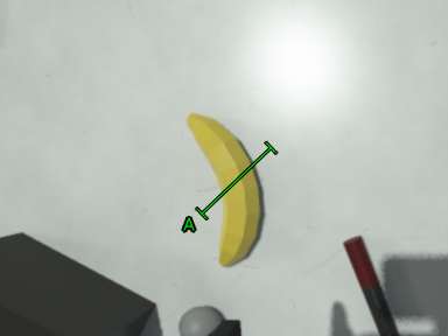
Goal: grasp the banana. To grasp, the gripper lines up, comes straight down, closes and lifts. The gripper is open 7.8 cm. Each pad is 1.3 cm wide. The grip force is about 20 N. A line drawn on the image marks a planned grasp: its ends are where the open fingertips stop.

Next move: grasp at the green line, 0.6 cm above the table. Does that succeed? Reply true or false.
true
